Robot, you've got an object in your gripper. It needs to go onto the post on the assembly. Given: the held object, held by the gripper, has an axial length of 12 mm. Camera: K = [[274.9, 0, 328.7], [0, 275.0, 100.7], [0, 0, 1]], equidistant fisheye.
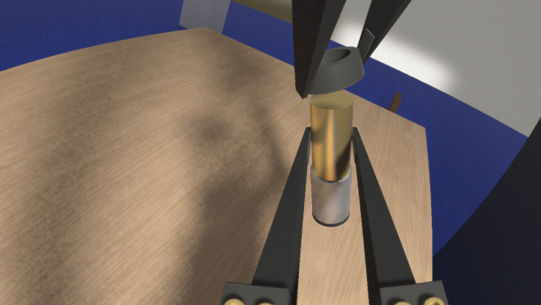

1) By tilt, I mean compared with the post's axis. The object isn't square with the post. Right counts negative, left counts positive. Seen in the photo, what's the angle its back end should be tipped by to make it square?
-15°
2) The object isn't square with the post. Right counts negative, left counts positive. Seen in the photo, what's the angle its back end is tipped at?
15°
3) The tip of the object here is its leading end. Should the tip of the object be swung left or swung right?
It should be swung left.
